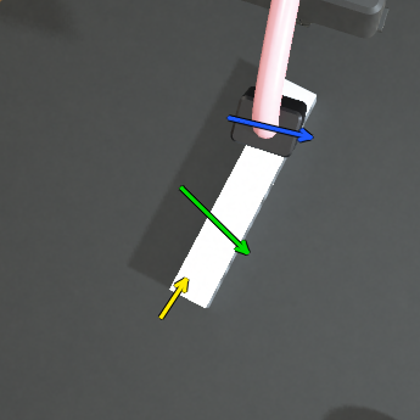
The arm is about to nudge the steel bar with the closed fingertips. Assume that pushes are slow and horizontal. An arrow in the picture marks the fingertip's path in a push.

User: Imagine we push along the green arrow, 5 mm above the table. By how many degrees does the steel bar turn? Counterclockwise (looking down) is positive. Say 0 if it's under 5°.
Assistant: 26
